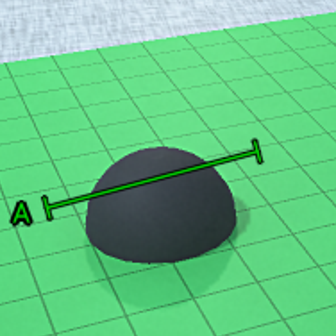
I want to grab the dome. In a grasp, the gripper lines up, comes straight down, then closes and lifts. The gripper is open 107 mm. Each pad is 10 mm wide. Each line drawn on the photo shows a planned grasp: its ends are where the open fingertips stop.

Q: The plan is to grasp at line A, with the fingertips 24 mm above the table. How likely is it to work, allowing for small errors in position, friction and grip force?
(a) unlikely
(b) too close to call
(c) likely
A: a
